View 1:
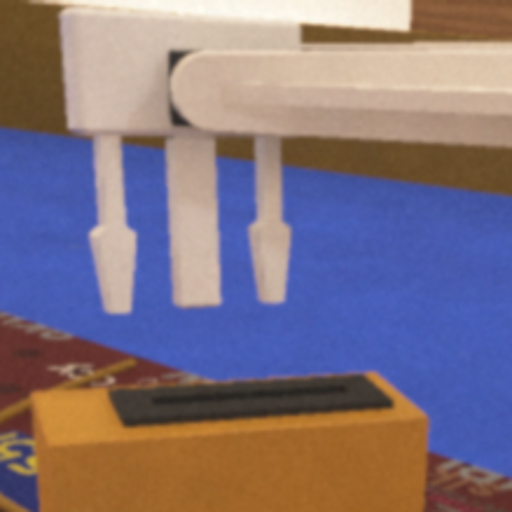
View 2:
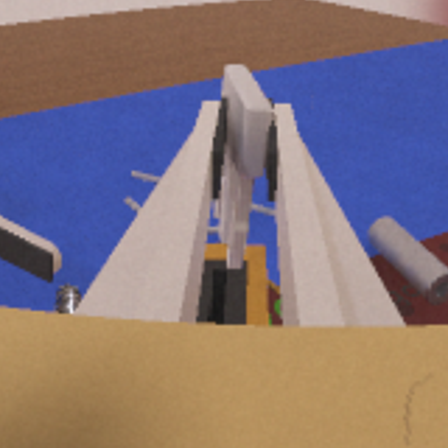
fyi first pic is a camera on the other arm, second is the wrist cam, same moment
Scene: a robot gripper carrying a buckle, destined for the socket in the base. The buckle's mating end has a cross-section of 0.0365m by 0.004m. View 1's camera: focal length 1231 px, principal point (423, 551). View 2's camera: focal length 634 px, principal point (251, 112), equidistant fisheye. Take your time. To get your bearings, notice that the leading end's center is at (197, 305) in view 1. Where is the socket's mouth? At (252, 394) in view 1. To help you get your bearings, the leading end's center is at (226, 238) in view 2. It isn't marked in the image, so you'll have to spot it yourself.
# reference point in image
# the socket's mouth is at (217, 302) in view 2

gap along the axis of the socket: 16.5 mm
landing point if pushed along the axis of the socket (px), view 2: (225, 285)
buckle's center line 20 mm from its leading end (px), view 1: (192, 189)
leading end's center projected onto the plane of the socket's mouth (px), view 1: (199, 394)
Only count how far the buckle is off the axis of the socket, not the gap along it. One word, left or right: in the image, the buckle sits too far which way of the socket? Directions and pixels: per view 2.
right
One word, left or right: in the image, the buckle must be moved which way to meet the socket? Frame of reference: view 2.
left
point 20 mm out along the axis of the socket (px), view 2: (217, 244)
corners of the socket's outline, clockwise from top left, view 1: (149, 397), (342, 385), (350, 392), (154, 405)
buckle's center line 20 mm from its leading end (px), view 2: (234, 177)
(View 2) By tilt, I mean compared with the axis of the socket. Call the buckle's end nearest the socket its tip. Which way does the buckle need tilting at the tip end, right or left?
Right
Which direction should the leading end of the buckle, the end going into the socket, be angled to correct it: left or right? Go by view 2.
right
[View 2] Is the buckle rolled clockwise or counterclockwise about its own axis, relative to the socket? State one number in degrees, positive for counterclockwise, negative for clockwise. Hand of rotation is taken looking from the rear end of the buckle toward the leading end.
+10.3
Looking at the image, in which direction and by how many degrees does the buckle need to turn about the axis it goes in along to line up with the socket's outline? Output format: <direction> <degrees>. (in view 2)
clockwise 10.3
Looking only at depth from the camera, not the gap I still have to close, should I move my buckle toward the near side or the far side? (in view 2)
Toward the near side.
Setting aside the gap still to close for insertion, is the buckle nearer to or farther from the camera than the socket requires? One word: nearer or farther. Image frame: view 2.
farther
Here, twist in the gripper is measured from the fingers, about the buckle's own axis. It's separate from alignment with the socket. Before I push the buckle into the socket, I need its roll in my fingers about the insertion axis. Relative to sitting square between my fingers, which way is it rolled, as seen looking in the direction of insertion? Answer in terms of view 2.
Counterclockwise
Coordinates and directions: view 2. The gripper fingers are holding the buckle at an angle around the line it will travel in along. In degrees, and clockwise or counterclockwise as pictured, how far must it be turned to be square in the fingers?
10.3 degrees, clockwise
